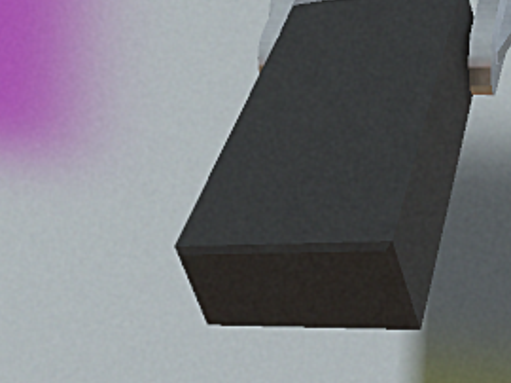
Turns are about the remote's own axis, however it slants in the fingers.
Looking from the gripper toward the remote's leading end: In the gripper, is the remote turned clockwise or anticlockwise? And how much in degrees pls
Clockwise, 9°

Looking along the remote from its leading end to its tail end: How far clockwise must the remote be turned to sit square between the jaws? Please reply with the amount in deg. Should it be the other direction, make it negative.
9

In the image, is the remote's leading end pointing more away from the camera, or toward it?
Toward
